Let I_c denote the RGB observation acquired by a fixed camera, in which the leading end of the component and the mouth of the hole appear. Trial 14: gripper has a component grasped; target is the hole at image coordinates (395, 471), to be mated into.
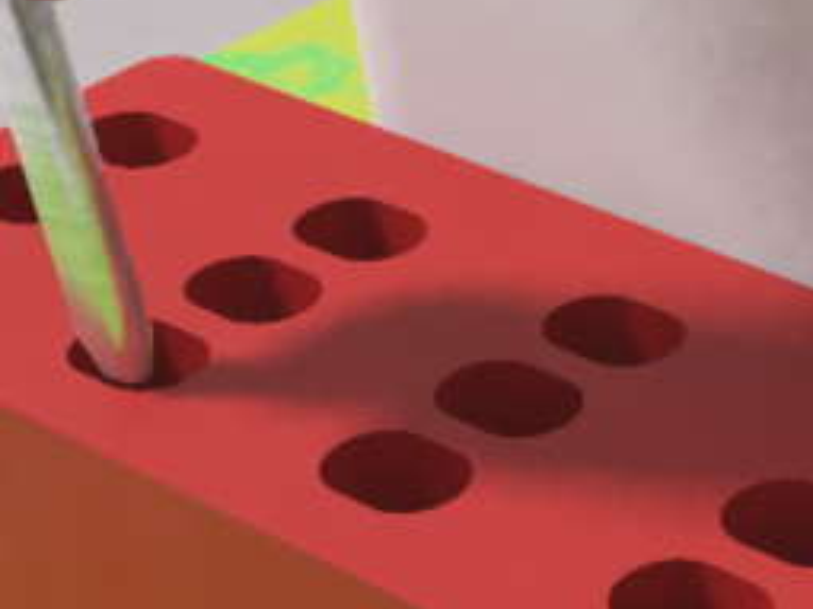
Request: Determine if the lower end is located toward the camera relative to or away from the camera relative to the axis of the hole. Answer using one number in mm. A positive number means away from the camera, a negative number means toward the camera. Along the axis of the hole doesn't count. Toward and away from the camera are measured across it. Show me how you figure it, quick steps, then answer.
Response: Lower end at (127, 373), hole at (395, 471)
Gap along the axis ≈ 0.5 mm
Pushed straight in, it lands at (128, 377)
Its miss has a component of 145.2 px away from the camera
Scale that way ≈ 6.09 px/mm
Offset = 145.2 / 6.09 = 23.8 mm
So: 23.8
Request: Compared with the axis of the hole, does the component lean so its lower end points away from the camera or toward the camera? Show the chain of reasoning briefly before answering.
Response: If it were straight, the component would be seen about 60° from end-on
It's seen about 67° from end-on
Its back end leans 67 - 60 = 7° away from the camera, so its lower end points toward the camera
So: Toward
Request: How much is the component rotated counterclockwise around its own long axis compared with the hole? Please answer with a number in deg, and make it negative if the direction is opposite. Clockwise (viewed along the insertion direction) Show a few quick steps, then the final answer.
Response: Across its lower end, its midline runs from (116, 379) to (138, 367)
Matched to the hole, that would run from (116, 379) to (138, 367)
So it's rolled about 0°
So: 0
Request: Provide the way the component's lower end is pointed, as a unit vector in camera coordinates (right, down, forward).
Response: [0.11, 0.84, 0.53]
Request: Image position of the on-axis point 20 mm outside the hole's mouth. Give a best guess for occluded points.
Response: (353, 266)
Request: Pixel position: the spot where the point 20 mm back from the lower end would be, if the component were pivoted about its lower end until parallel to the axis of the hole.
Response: (73, 174)
